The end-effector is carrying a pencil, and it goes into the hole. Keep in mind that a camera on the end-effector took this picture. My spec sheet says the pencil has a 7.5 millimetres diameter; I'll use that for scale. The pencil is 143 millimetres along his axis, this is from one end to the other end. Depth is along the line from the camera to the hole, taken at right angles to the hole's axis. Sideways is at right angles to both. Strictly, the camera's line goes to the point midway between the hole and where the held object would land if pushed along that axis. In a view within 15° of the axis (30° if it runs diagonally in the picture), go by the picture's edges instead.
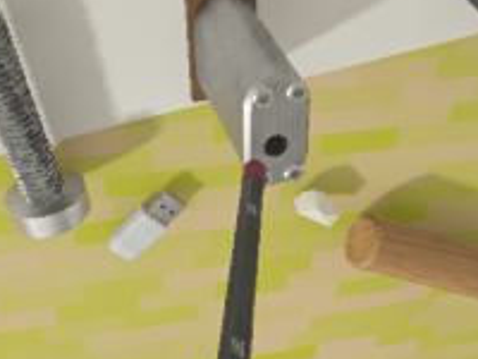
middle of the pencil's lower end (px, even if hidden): [254, 169]
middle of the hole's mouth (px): [275, 145]
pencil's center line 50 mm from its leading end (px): [247, 236]
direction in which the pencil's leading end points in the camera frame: [0.00, -0.50, 0.87]
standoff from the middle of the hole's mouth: 4.5 mm
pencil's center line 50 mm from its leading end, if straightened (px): [308, 269]
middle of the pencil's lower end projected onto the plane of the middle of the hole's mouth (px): [250, 161]
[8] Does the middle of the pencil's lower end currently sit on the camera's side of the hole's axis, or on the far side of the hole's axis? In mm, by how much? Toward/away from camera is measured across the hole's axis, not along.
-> far side, 0.4 mm
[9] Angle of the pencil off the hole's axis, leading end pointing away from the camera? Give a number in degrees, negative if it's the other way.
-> 22
